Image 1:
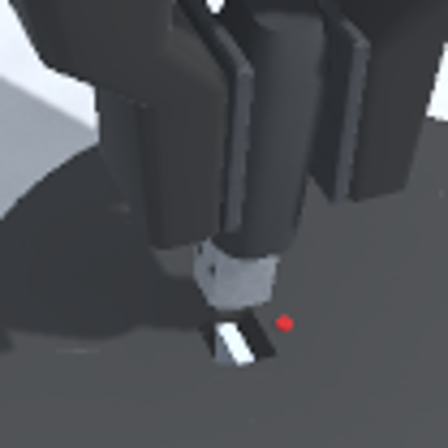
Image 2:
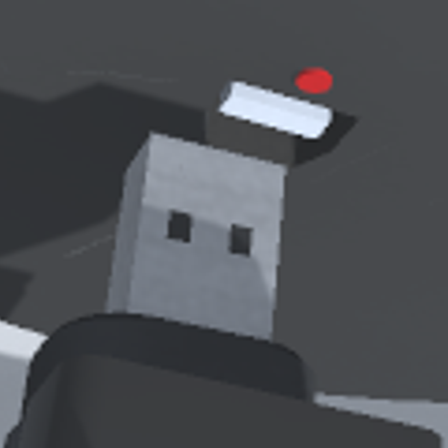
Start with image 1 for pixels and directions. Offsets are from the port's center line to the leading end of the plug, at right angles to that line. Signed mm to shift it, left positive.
-1.4 mm

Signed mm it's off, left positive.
1.4 mm

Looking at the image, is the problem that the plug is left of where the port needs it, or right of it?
It's left of it.

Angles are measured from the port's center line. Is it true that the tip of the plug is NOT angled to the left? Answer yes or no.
no

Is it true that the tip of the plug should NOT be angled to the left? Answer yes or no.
yes

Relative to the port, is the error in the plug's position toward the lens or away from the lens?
Away from the lens

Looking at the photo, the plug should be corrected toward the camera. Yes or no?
Yes

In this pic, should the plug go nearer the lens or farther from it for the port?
Nearer
